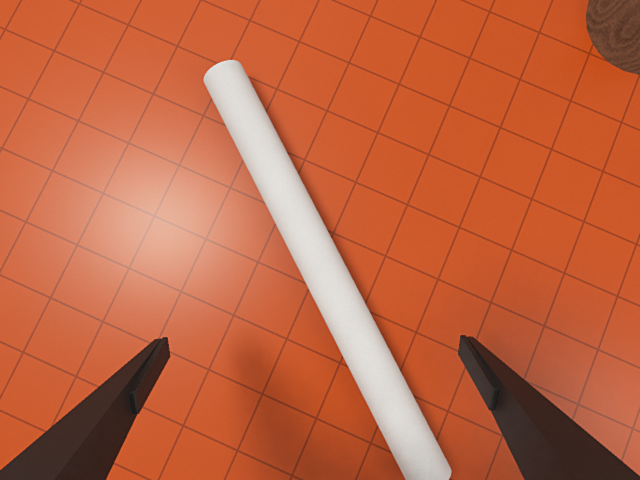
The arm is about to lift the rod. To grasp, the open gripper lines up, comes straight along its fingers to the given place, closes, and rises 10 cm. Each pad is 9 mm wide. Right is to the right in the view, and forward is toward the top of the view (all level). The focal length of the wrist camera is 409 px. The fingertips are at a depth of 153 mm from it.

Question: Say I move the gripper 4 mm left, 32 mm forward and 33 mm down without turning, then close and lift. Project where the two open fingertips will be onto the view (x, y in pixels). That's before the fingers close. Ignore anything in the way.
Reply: [188, 263] and [422, 262]

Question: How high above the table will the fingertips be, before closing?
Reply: 19 mm

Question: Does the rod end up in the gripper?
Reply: No

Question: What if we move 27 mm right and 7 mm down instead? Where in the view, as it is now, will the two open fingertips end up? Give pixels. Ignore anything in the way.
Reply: [246, 343] and [521, 341]

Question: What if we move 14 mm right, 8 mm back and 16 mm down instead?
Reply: [217, 359] and [479, 357]

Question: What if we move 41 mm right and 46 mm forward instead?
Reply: [281, 224] and [560, 223]
